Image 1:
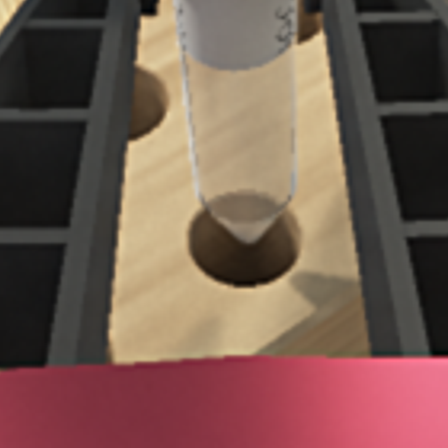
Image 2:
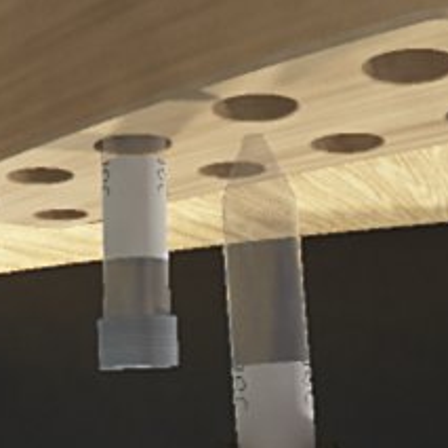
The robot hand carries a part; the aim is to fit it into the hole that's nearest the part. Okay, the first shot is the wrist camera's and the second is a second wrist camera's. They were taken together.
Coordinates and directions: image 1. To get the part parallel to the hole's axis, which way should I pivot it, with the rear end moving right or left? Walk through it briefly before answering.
Tip at x=248, y=232
30 mm back along its center line: x=240, y=102
If it were straight, that would be at x=247, y=102
The difference has a component of 7.3 px left
At about 7.76 px/mm, that's 7.3 / 7.76 = 0.9 mm
Its rear end leans asin(0.9 / 30) = 2° that way, so its tip points right
So: right
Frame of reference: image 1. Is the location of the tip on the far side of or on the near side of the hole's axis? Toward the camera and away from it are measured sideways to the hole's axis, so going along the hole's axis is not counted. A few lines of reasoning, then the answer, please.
Image 1: tip at x=248, y=232, hole at x=245, y=238
Image 2: tip at x=253, y=135, hole at x=255, y=109
Let g be the gap along the axis, d the offset away from image 1's camera, and s the offset to the right in image 1
s ≈ 0.5 mm
In image 1 it looks 0.9 mm out along the axis: 0.56 g + 0.83 d = 0.9
In image 2 it looks 5.1 mm out along the axis: 0.95 g + 0.32 d = 5.1
Solving: g = 6.5 mm, d = -3.3 mm
So: near side
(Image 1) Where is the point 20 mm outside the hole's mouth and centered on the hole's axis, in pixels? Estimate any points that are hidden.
x=244, y=159
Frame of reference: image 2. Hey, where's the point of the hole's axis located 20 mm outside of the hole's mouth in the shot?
x=259, y=206
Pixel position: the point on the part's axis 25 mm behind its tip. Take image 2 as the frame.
x=263, y=262
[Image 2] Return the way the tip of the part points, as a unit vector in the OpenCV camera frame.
[-0.08, -1.00, 0.03]
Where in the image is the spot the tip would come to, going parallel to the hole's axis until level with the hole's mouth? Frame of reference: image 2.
x=252, y=103
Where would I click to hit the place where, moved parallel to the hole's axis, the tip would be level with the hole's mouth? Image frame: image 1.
x=248, y=256
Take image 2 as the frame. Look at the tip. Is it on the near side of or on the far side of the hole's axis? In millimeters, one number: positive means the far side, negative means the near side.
-3.3
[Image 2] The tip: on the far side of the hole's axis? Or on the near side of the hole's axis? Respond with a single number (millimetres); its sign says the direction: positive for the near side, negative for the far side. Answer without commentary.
3.3
